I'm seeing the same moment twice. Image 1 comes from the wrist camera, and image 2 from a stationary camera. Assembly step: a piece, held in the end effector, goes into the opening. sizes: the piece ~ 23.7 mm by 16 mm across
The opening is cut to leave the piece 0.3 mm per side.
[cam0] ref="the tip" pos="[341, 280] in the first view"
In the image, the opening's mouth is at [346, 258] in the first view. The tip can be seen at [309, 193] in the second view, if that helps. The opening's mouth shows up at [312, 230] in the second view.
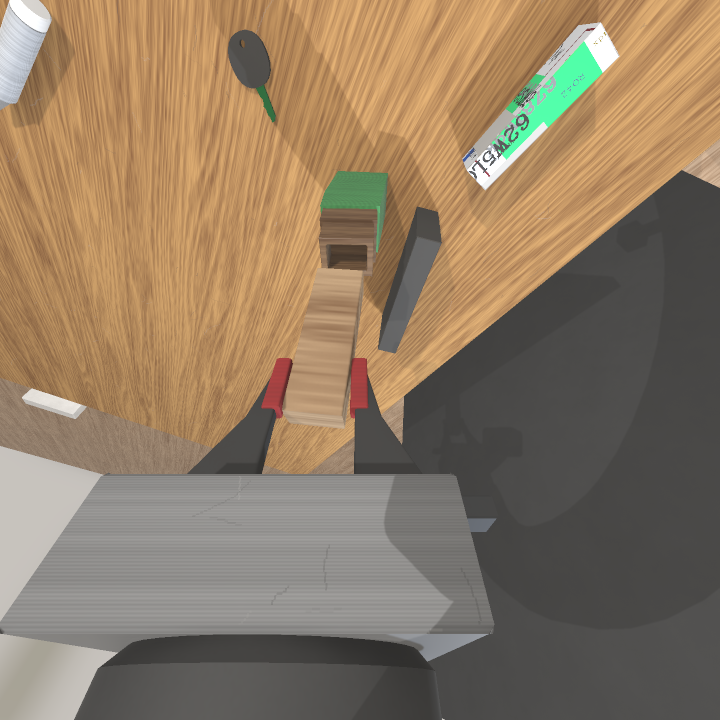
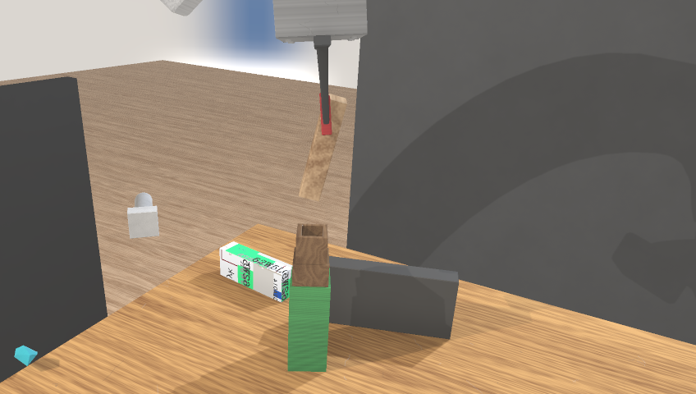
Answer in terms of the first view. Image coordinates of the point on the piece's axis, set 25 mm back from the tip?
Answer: [334, 317]
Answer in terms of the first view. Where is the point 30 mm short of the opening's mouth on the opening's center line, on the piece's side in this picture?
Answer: [343, 285]
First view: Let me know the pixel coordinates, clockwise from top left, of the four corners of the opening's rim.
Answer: [325, 244], [367, 245], [366, 270], [328, 270]
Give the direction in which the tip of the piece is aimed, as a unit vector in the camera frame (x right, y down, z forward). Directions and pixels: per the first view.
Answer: [0.11, -0.86, 0.50]
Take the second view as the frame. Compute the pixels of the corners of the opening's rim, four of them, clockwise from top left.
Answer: [302, 225], [322, 225], [322, 236], [301, 235]
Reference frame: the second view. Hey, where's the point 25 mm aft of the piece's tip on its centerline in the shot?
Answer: [317, 163]
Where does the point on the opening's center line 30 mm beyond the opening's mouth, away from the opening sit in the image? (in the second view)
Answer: [313, 194]
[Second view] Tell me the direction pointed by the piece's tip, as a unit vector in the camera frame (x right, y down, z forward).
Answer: [-0.28, 0.90, 0.33]
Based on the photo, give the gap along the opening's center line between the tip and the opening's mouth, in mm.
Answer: 30.5 mm
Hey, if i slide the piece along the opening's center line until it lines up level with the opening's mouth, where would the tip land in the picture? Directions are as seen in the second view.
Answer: [308, 230]
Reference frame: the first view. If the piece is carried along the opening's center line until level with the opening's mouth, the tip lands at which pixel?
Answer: [345, 253]
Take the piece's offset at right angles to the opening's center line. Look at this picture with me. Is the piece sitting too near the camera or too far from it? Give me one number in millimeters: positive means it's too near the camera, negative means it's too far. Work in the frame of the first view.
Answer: +3.1 mm
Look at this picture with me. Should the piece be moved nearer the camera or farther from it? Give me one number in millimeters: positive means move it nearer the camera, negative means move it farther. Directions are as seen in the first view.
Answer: -3.1 mm
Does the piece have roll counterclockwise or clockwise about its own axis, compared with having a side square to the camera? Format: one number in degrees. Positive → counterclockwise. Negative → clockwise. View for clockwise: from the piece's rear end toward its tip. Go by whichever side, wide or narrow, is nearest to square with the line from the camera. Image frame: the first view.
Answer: 12
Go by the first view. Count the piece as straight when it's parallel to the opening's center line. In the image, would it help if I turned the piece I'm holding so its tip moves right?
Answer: No
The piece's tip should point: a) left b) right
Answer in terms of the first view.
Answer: a
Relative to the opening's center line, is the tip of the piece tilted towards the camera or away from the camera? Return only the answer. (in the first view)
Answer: Towards
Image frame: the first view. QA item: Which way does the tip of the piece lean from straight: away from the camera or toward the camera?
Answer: The tip leans 13° toward the camera.
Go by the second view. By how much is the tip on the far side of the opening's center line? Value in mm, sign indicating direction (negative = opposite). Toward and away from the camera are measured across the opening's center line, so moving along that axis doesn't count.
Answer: -0.9
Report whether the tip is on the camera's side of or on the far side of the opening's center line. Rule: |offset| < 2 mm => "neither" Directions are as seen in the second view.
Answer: neither
